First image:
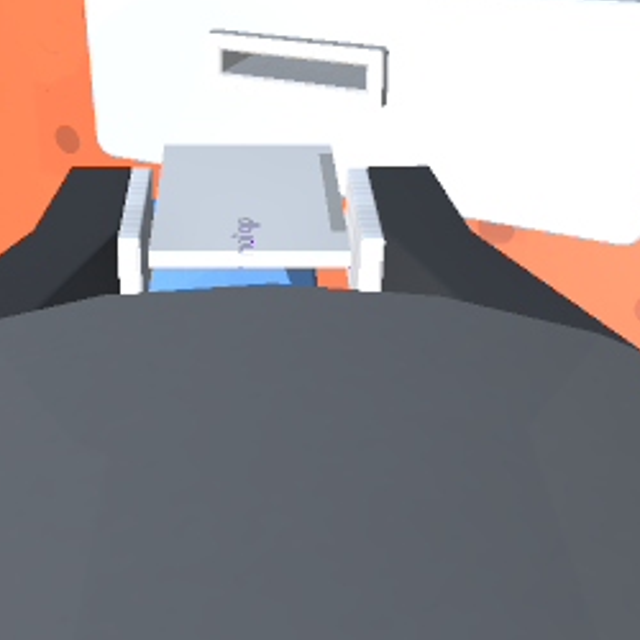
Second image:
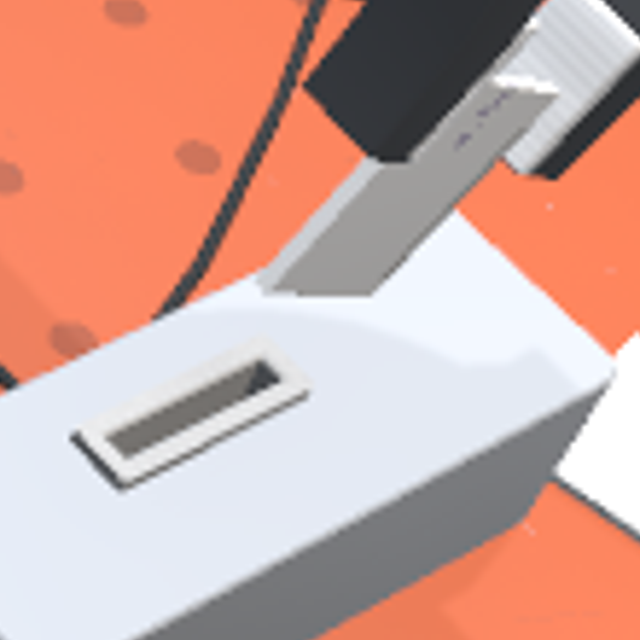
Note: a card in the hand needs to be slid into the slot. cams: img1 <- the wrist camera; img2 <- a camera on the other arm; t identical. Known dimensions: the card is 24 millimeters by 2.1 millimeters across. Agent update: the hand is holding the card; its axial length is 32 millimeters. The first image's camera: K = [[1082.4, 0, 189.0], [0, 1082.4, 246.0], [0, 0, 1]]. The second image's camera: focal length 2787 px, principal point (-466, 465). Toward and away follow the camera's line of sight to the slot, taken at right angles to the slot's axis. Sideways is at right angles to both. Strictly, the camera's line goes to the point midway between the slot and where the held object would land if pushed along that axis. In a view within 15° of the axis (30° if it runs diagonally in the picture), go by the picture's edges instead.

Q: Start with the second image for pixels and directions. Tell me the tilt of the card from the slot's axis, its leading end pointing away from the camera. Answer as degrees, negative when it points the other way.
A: -24
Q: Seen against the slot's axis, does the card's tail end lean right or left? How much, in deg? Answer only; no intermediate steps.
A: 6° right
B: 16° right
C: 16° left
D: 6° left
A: B
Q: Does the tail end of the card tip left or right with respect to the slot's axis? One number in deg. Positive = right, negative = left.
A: 16
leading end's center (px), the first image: (247, 150)
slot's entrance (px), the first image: (290, 70)
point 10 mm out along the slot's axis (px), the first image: (261, 87)
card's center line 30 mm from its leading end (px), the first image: (249, 252)
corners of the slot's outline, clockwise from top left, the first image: (219, 50), (365, 66), (364, 90), (220, 73)
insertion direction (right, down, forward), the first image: [0.51, -0.40, 0.77]
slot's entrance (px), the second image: (196, 406)
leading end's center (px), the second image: (313, 290)
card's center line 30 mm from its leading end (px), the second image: (493, 93)
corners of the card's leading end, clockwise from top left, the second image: (253, 282), (358, 286), (370, 298), (264, 295)
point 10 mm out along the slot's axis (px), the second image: (220, 353)
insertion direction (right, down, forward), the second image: [-0.10, 0.61, 0.78]
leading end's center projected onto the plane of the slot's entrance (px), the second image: (249, 419)
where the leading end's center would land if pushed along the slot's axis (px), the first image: (315, 102)
